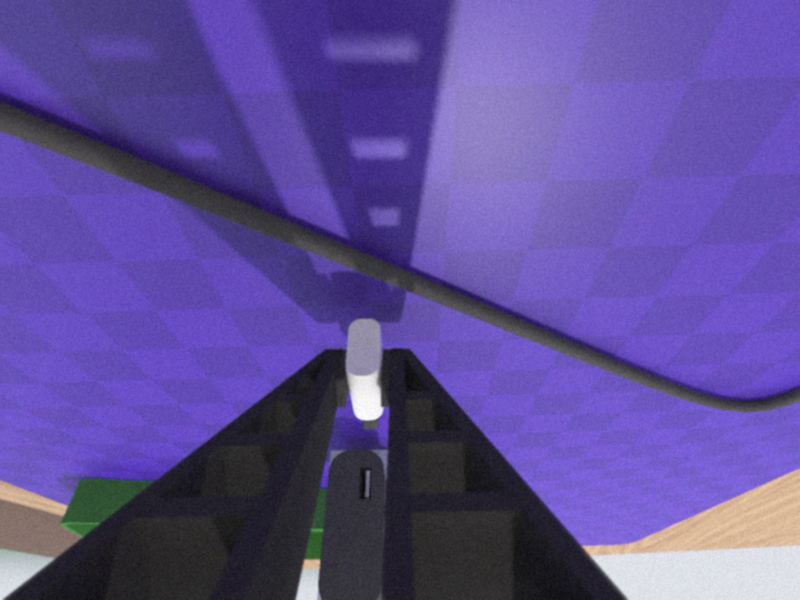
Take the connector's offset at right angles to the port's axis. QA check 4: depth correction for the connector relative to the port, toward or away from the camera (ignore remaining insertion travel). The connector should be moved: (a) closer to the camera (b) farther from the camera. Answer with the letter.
a
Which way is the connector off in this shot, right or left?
It's off to the right.
